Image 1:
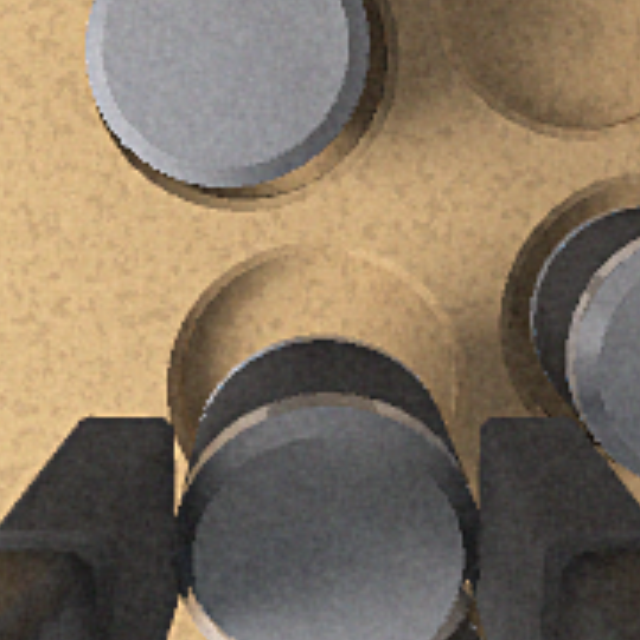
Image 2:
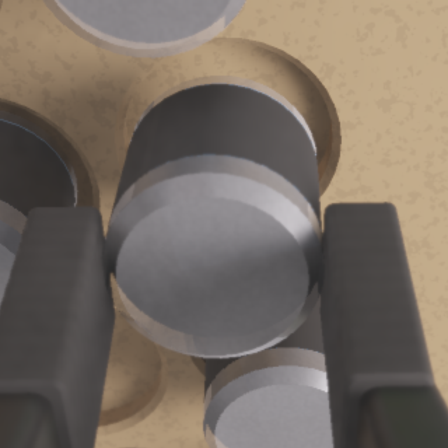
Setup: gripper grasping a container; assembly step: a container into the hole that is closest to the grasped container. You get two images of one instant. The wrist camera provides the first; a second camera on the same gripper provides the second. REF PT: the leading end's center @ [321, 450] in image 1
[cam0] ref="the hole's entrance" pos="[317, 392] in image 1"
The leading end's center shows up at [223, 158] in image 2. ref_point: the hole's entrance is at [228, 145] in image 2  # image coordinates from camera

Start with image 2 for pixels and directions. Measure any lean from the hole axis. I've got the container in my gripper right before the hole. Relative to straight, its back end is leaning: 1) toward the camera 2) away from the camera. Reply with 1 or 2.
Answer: 1

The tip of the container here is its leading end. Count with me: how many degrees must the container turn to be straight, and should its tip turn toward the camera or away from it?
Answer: 2 degrees, toward the camera.

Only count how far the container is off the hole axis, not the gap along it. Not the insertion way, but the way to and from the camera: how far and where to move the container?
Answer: 4.1 mm farther from the camera

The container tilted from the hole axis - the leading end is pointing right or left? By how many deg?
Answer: 2° right
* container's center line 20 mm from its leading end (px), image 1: [325, 515]
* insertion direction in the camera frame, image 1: [0.00, -0.17, 0.99]
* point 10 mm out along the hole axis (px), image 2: [227, 178]
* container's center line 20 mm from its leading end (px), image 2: [217, 229]
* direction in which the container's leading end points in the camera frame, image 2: [0.01, -0.61, 0.79]
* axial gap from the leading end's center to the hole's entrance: 11.0 mm
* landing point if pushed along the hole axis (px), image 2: [224, 122]
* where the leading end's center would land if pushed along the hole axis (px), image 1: [321, 425]

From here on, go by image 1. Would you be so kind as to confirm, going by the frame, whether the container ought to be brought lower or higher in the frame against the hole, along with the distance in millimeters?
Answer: Higher, 4.1 mm
